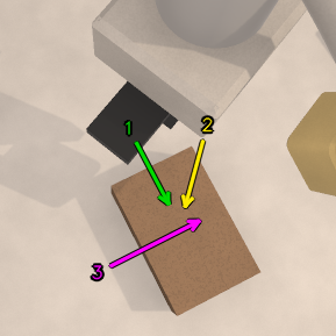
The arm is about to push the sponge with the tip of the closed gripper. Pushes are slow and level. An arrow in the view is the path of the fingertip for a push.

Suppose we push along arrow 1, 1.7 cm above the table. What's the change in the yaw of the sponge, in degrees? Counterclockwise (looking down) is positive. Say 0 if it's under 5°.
0

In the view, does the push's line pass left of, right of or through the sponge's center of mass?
Through it

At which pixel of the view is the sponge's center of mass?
(181, 230)

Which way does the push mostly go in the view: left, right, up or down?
down
